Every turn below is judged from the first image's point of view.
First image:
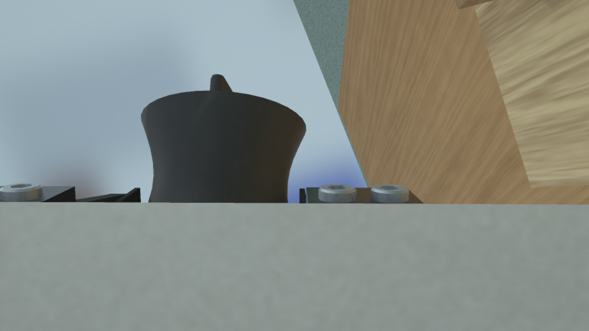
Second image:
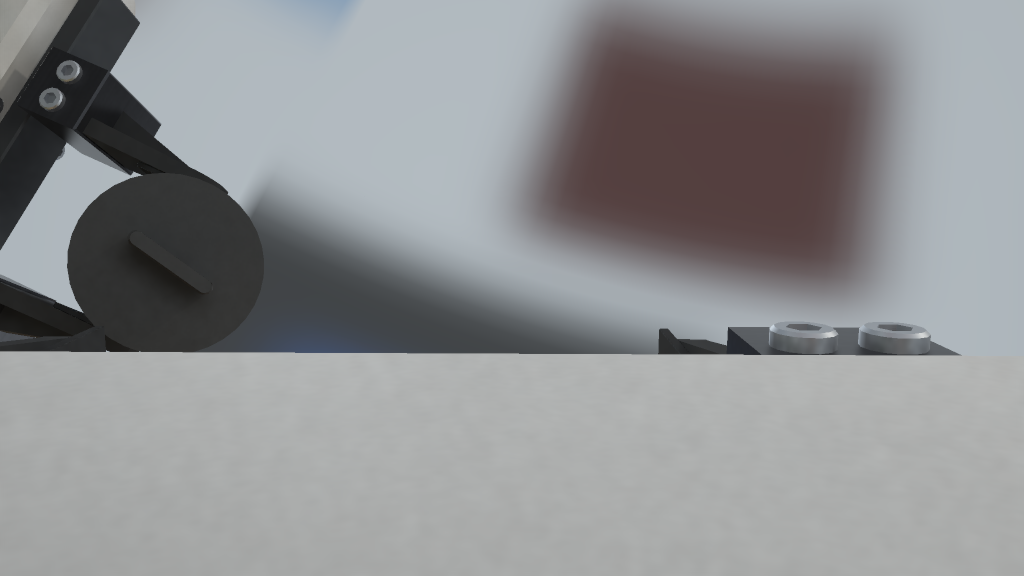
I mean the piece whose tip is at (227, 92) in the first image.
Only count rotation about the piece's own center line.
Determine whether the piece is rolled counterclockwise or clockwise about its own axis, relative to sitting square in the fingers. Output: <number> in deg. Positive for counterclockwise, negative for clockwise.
9
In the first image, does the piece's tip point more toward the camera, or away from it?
away
